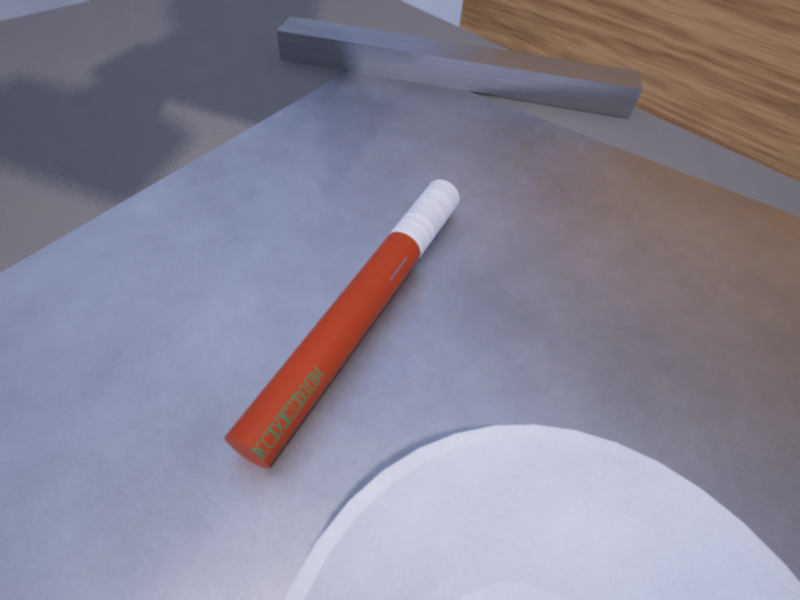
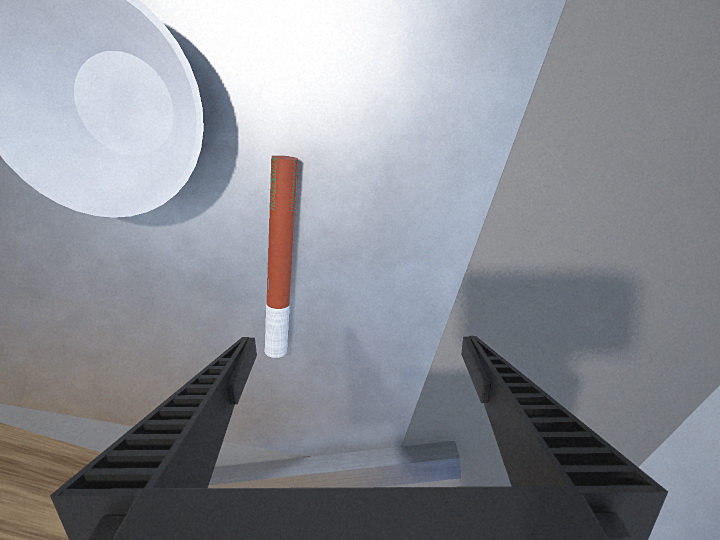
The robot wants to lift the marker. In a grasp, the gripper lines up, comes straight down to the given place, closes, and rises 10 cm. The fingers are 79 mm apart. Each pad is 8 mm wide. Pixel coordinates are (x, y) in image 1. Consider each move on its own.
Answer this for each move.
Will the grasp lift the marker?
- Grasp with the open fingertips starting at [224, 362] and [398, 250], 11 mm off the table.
No
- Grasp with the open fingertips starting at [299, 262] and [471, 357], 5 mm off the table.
Yes
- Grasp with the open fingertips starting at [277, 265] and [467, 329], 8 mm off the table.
Yes
